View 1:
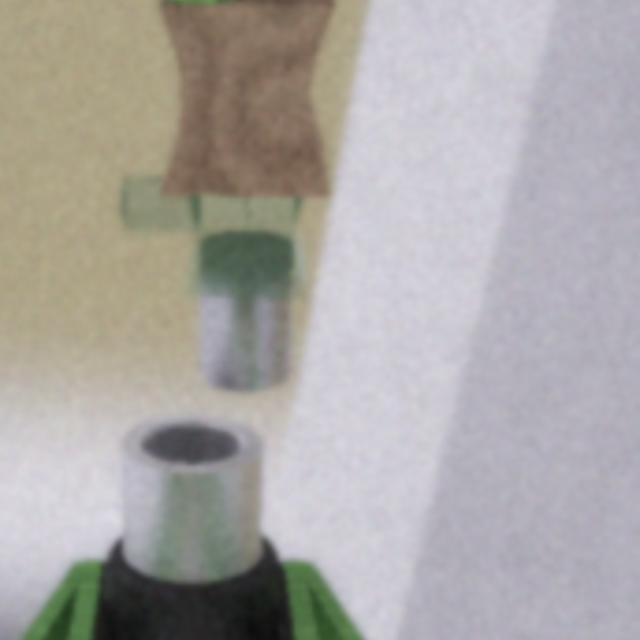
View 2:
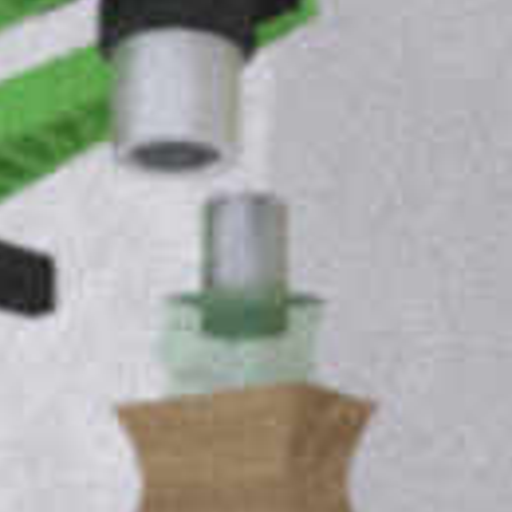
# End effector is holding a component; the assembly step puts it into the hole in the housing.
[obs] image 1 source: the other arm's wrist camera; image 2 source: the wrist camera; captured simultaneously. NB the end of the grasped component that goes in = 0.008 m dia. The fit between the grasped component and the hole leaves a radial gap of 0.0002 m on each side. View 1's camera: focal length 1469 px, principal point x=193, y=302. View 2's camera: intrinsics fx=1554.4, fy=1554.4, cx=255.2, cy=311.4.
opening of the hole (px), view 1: x=192, y=442
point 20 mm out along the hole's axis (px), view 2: x=172, y=369
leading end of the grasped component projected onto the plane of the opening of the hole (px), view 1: x=244, y=420
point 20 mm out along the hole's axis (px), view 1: x=191, y=215
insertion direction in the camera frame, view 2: [0.00, -0.97, 0.24]
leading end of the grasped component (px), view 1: x=245, y=375
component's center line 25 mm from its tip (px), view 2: x=244, y=472
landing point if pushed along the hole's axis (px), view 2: x=245, y=161
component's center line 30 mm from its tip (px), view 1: x=248, y=30
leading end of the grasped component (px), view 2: x=245, y=204
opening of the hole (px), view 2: x=175, y=158
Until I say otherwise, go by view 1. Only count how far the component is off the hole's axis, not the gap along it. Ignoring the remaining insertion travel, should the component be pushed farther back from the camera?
No.
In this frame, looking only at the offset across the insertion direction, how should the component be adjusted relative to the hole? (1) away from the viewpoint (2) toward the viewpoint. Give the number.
2
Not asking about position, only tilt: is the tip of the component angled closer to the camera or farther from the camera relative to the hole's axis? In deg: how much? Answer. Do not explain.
0 degrees
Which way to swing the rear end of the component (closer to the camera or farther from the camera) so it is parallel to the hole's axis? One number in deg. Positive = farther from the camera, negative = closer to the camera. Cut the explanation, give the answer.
0
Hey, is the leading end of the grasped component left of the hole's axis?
no
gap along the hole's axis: 4.2 mm
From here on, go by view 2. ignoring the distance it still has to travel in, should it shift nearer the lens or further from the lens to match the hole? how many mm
nearer the lens, 0.6 mm
